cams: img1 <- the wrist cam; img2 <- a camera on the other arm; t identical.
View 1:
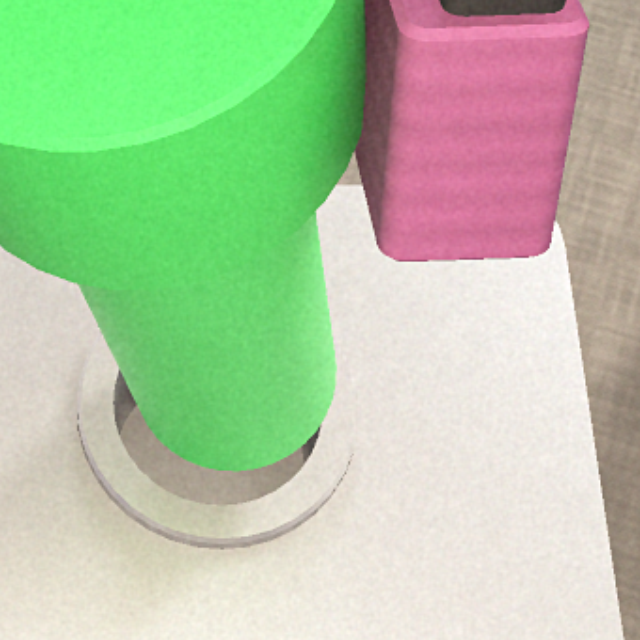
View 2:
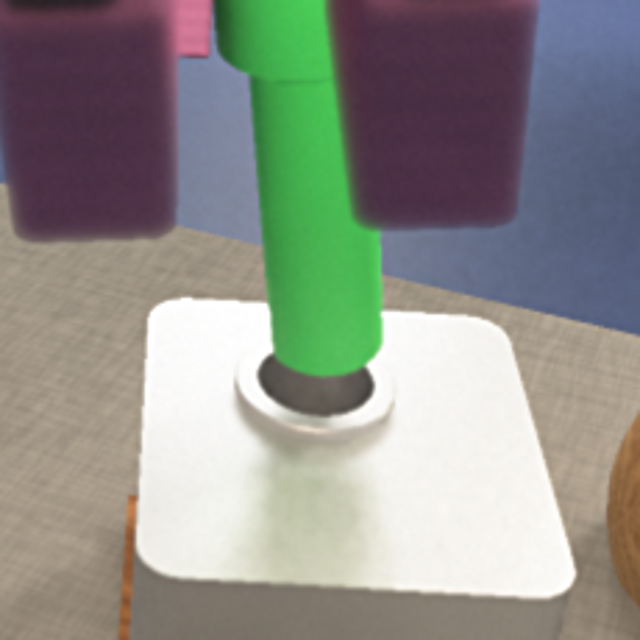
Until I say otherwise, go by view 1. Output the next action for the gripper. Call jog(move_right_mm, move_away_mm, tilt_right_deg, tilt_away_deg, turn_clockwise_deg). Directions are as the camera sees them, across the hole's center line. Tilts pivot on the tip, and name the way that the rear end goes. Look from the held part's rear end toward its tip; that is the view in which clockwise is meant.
jog(-1.2, -0.4, 8, 3, 0)
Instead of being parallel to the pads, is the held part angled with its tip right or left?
right
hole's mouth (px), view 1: [217, 402]
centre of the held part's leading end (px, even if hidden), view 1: [234, 374]
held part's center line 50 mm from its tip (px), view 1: [162, 137]
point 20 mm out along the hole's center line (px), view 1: [228, 324]
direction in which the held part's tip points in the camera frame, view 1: [0.19, 0.44, 0.88]
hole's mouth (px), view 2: [315, 379]
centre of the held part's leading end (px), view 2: [327, 343]
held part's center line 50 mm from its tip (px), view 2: [311, 80]
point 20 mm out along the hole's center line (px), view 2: [328, 279]
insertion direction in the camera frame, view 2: [-0.07, 0.89, 0.46]
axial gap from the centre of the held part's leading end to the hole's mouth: 7.2 mm
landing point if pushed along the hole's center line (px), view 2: [322, 378]
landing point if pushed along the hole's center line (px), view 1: [230, 400]
